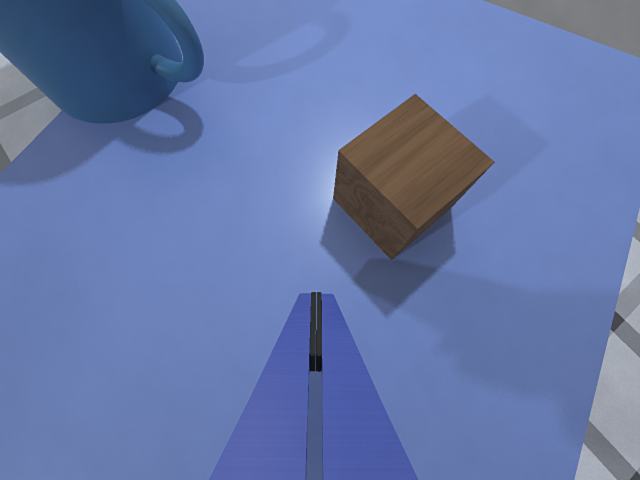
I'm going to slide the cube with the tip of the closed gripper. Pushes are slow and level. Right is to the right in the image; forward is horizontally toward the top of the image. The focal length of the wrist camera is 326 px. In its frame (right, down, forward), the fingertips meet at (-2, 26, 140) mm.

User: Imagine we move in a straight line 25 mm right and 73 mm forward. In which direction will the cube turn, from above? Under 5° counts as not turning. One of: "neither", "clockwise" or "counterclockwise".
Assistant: clockwise

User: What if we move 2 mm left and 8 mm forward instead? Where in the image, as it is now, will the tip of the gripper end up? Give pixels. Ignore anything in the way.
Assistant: (311, 281)
